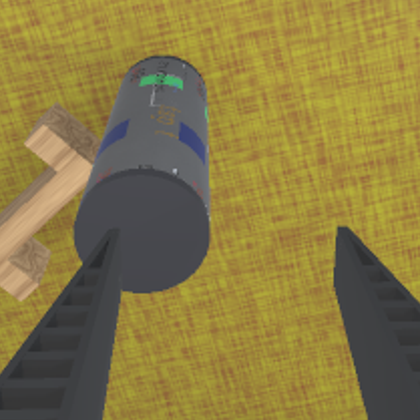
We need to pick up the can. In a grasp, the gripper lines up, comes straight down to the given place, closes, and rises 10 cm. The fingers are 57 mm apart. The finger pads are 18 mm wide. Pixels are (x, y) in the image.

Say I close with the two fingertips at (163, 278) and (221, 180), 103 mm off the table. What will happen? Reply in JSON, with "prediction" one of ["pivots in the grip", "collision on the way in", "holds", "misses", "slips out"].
{"prediction": "collision on the way in"}
